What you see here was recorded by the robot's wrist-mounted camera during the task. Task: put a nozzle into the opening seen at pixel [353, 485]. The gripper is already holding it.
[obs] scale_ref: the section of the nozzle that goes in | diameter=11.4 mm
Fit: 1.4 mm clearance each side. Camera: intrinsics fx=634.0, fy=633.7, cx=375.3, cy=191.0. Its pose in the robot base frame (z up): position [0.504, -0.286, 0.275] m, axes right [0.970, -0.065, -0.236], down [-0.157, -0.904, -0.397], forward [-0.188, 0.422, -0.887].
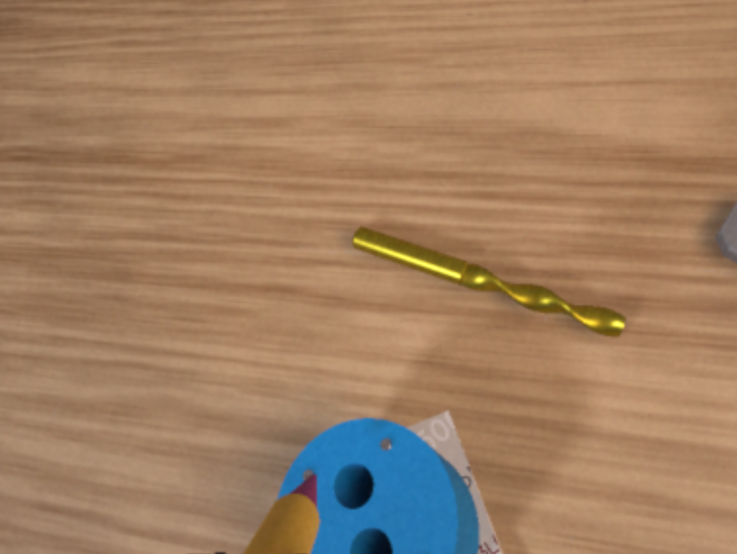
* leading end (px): [313, 477]
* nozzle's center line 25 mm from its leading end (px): [303, 499]
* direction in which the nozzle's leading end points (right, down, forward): [0.02, 0.20, 0.98]
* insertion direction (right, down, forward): [0.28, 0.51, 0.81]
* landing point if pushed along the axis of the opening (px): [330, 484]
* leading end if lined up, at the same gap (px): [338, 479]

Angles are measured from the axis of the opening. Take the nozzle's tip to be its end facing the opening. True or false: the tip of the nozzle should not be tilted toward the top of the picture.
True

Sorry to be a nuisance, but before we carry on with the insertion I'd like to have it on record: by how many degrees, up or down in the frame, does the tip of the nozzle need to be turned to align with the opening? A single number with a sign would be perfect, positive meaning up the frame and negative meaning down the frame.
-14°

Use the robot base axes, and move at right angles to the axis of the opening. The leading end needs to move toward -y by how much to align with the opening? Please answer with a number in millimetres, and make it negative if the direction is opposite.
+1.0

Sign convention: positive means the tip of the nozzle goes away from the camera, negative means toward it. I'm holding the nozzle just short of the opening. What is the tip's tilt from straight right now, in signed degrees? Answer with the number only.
21

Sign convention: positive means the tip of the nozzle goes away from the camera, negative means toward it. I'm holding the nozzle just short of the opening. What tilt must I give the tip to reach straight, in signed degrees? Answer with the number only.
-21

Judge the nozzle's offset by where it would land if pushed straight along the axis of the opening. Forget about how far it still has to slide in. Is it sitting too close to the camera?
No

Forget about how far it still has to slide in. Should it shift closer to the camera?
Yes

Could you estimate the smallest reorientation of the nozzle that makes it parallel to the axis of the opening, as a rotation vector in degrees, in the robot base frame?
[-21, -14, 1]

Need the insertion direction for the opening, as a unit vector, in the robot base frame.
[0.04, -0.14, -0.99]
